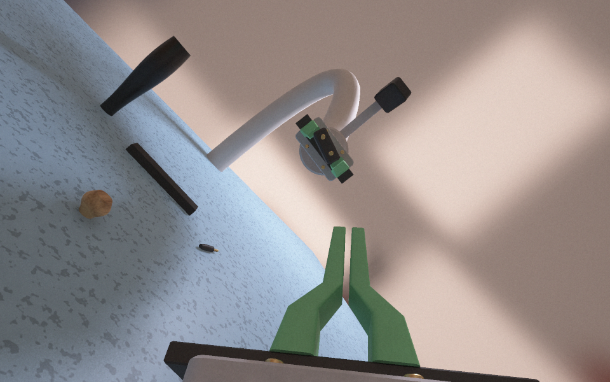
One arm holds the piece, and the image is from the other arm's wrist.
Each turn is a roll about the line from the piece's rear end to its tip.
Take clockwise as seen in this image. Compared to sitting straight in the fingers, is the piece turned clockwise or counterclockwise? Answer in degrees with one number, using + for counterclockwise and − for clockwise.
-11
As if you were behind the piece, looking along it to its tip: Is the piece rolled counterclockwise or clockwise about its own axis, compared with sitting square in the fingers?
counterclockwise
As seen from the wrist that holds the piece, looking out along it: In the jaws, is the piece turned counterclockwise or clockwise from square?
counterclockwise
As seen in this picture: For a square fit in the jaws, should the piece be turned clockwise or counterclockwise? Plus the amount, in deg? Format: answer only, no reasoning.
counterclockwise, 11°
